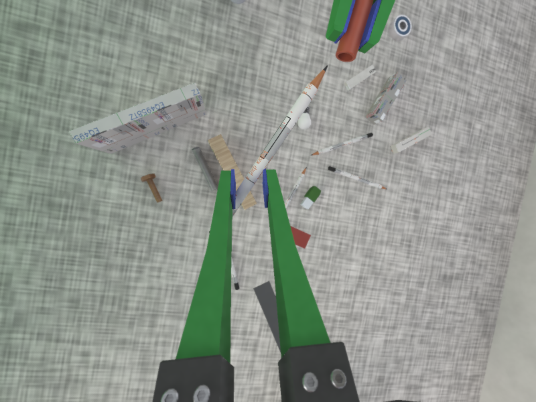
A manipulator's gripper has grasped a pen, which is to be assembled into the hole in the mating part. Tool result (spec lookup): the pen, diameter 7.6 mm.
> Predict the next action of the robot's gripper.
Swing the pen's back end 19.1 degrees right and 5.3 degrees away from the camera, pivoting on its leading end. Move the pen 9.1 mm right and 7.6 mm away from the camera. Then slide it straight in.
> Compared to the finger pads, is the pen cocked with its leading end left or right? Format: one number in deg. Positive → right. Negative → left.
35.7
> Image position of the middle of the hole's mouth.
(345,57)
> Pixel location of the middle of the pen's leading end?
(327,65)
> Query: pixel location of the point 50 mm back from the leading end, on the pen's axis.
(280,135)
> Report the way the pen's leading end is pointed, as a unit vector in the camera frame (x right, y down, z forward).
[0.57, -0.81, -0.13]
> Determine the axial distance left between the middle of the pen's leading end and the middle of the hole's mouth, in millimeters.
10.1 mm
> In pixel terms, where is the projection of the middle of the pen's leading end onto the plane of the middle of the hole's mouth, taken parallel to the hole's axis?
(332,47)
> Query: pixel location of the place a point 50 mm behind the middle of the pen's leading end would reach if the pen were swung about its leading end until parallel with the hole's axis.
(304,146)
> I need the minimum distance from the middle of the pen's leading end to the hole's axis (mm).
11.8 mm
